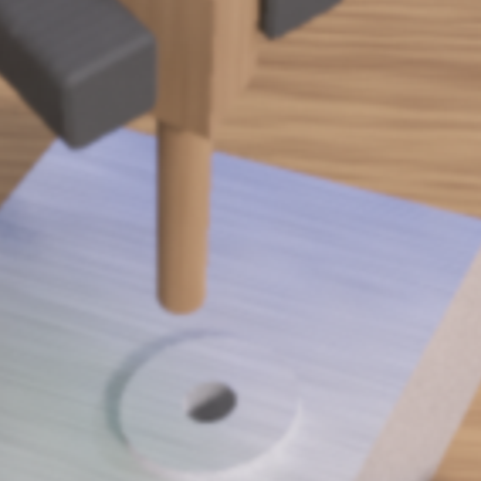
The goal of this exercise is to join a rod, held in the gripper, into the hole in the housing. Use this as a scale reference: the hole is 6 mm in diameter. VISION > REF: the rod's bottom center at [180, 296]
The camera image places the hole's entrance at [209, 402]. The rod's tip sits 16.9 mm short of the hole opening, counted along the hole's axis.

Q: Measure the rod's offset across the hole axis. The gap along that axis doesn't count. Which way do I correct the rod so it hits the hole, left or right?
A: right
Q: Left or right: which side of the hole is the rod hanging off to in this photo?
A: left
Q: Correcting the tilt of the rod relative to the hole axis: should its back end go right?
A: No
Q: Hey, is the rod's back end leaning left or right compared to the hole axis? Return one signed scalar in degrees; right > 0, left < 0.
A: 7
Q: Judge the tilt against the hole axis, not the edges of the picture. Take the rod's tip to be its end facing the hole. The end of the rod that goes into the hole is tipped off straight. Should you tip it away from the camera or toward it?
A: toward
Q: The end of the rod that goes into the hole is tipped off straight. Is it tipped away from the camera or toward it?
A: away
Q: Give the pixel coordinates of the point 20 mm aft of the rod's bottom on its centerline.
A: [183, 172]
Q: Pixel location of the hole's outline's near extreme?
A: [214, 422]
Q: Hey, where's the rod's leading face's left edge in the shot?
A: [156, 299]
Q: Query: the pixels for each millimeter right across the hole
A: 9.4
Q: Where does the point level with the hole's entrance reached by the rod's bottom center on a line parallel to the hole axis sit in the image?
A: [203, 405]
